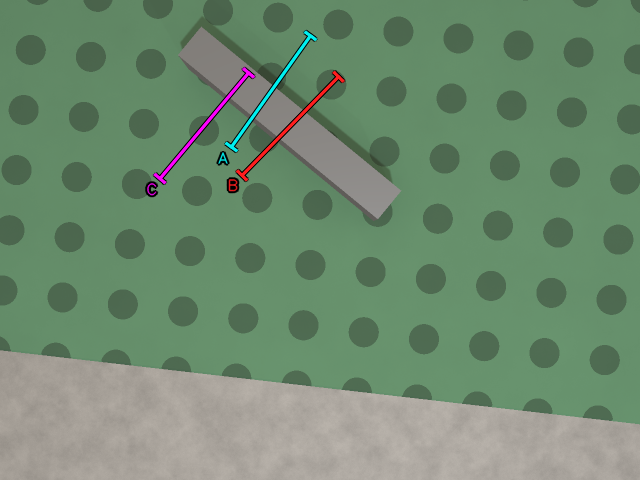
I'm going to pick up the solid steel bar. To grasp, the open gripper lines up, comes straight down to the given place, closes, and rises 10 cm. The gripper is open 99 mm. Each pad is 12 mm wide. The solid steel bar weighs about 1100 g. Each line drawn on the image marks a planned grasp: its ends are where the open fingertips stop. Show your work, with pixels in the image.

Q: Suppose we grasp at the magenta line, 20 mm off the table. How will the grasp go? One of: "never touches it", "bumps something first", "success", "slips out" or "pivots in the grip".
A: Open fingertips: (160, 178) and (248, 72)
Way in: a finger hits the solid steel bar at (240, 62).
Answer: bumps something first
